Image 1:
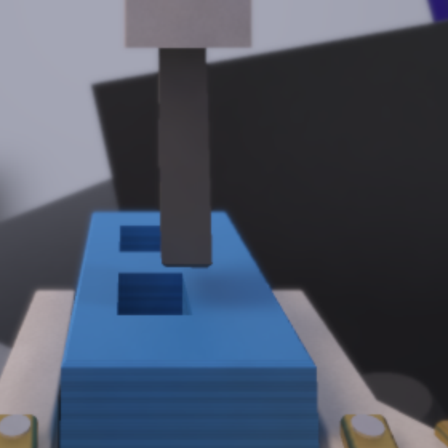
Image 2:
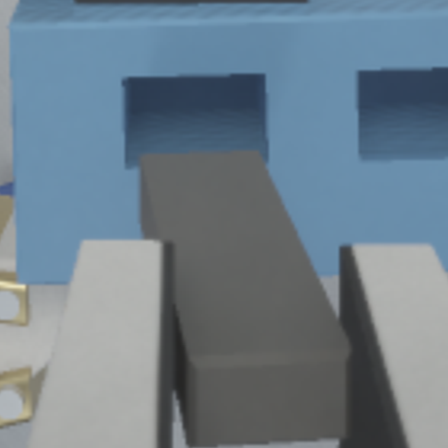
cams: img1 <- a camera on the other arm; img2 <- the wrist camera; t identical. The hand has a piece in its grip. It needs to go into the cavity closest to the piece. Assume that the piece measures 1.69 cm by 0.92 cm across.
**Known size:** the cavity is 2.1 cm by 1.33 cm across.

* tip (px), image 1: [184, 258]
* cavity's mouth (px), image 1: [152, 292]
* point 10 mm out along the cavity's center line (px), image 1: [152, 238]
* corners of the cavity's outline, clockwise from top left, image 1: [118, 272], [182, 272], [192, 315], [116, 315]
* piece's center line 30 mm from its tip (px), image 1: [181, 100]
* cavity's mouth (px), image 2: [195, 121]
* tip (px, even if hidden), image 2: [198, 182]
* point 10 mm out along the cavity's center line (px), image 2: [197, 149]
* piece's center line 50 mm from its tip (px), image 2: [268, 391]
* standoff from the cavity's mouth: 6 mm
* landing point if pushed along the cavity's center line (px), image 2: [197, 164]
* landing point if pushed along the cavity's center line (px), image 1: [185, 292]

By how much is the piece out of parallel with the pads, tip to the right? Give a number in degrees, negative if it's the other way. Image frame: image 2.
-7

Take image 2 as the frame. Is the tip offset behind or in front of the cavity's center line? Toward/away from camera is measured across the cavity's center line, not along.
behind

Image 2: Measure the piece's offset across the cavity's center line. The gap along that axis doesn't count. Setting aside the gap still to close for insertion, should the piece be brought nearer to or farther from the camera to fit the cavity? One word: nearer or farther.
nearer

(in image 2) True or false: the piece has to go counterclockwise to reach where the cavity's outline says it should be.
True.

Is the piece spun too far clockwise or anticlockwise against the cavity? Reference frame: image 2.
clockwise

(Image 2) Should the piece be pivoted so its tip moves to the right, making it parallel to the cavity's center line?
yes
